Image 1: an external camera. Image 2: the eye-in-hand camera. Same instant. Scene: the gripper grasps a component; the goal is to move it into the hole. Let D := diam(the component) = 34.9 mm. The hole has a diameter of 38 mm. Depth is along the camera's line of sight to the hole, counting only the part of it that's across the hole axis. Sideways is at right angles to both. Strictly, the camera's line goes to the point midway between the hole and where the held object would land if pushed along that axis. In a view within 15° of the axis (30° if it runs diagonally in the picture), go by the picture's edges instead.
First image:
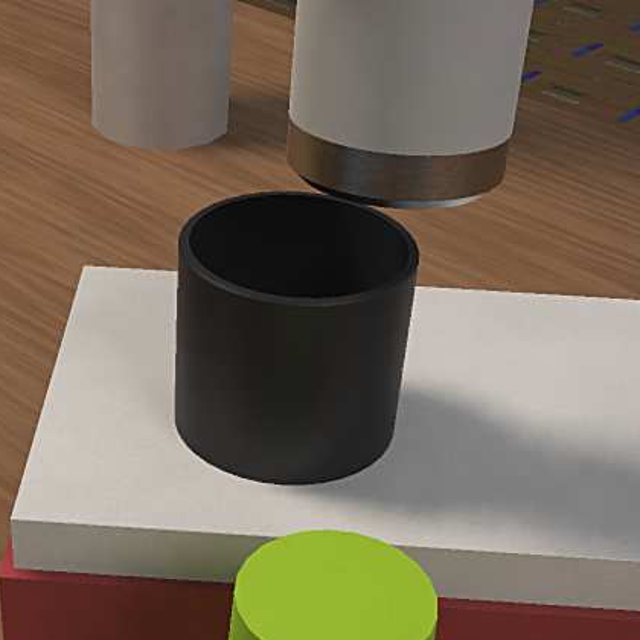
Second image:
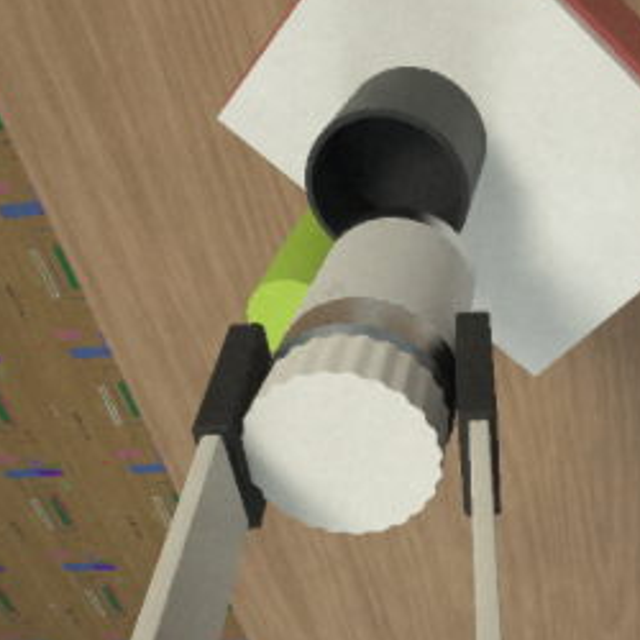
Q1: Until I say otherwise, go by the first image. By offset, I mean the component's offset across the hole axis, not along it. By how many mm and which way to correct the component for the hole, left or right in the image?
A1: 14.4 mm left

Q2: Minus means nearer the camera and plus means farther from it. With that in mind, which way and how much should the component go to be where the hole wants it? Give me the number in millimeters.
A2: +4.8 mm

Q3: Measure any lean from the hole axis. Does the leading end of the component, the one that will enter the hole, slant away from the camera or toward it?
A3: toward

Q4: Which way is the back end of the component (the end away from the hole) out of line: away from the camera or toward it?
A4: Away from the camera
